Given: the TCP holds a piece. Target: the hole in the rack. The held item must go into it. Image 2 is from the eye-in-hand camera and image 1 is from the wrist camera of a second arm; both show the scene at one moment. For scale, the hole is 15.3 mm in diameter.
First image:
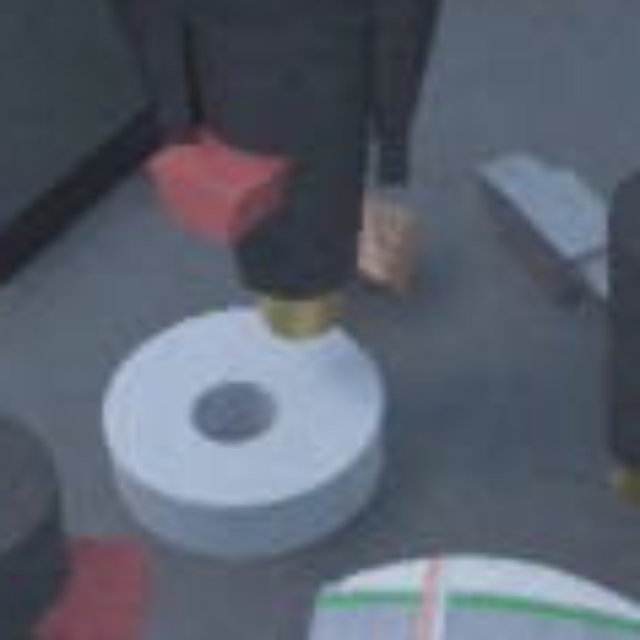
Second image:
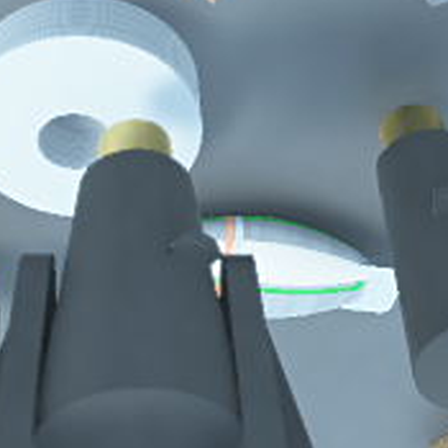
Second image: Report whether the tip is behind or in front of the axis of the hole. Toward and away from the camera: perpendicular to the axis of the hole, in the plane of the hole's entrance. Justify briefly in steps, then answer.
The second image: tip at (135, 145), hole at (75, 142)
The first image: tip at (301, 316), hole at (234, 411)
Let g be the gap along the axis, d the offset away from the second image's camera, and s the offset to the right in the second image
s ≈ 11.5 mm
In the second image it looks -0.3 mm out along the axis: 0.7 g + 0.71 d - 0.03 s = -0.3
In the first image it looks 14.4 mm out along the axis: 0.72 g - 0.68 d - 0.13 s = 14.4
Solving: g = 11.5 mm, d = -11.2 mm
=> In front
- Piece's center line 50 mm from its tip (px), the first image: (283, 35)
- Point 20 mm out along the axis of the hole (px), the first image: (221, 321)
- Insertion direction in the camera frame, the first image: [0.06, 0.58, 0.81]
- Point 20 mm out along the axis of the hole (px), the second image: (68, 221)
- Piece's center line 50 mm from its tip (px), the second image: (139, 410)
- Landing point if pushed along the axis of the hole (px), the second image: (135, 102)
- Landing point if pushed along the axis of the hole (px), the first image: (305, 367)
